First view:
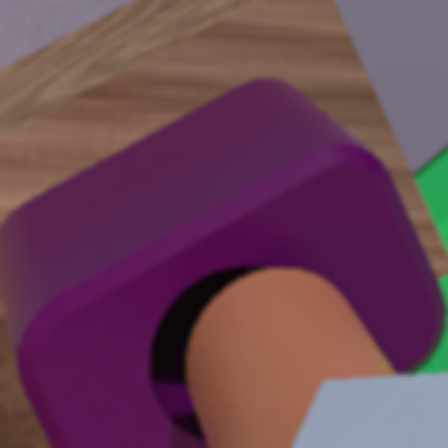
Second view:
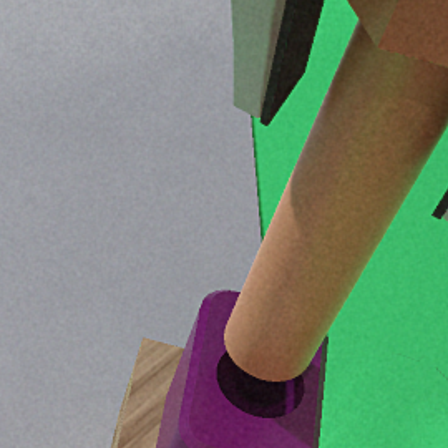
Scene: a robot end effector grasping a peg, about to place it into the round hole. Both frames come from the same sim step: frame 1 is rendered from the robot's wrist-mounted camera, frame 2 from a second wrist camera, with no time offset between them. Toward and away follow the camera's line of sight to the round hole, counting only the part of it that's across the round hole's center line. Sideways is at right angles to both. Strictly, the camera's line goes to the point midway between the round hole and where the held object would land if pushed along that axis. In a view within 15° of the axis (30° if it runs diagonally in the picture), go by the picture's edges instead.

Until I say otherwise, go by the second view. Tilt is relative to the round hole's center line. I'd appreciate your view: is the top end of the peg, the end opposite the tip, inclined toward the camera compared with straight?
Yes
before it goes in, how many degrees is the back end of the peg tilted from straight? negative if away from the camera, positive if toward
+2.5°
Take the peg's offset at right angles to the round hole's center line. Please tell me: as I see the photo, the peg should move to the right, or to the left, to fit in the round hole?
To the right
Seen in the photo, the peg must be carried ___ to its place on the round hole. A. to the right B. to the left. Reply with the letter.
A
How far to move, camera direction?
3.0 mm toward the camera.
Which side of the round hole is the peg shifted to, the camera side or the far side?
The far side, 3.0 mm.
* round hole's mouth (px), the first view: (235, 353)
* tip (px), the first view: (274, 357)
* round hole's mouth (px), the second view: (260, 379)
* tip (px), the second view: (268, 343)
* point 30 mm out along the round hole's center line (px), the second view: (302, 296)
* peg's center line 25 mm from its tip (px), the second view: (303, 273)
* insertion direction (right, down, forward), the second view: [-0.17, 0.56, 0.81]
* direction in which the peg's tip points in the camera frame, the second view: [-0.15, 0.53, 0.83]
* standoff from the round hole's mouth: 9.1 mm
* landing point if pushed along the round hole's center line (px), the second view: (256, 366)
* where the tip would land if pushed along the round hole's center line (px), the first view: (256, 328)
